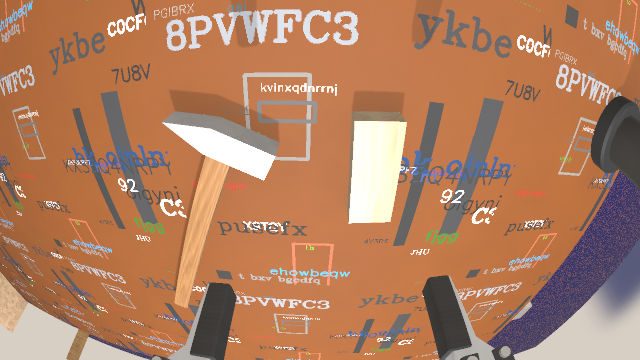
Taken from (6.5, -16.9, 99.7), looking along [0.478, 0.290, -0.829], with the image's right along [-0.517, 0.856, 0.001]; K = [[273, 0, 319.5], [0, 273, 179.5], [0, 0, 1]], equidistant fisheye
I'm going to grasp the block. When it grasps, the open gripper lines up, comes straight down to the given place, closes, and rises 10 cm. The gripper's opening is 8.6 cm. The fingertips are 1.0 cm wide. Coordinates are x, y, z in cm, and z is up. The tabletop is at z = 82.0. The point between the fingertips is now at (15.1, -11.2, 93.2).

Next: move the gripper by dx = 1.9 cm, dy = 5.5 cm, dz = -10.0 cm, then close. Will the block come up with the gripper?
Yes

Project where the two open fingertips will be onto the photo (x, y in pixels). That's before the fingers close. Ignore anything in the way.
(318, 218) and (420, 213)

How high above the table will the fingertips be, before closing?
1.2 cm

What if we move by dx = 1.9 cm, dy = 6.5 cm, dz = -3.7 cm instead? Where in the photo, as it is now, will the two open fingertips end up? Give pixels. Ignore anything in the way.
(330, 287) and (451, 276)
